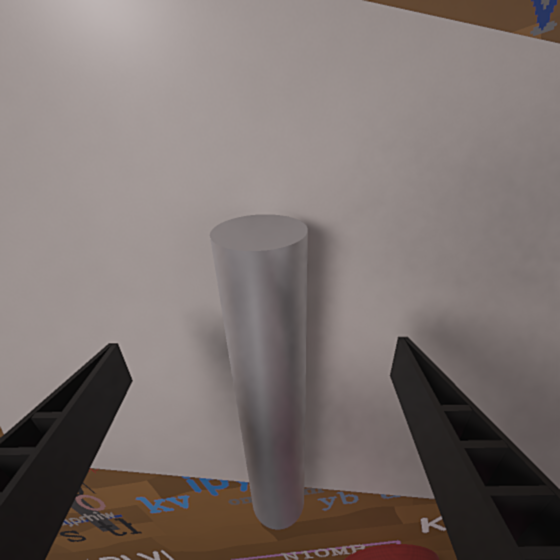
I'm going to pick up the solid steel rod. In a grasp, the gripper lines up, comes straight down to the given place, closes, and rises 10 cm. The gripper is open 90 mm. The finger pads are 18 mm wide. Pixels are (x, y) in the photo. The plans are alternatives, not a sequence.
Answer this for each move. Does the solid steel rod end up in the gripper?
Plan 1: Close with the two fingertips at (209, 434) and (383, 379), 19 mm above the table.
No
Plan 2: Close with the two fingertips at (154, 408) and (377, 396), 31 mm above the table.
No
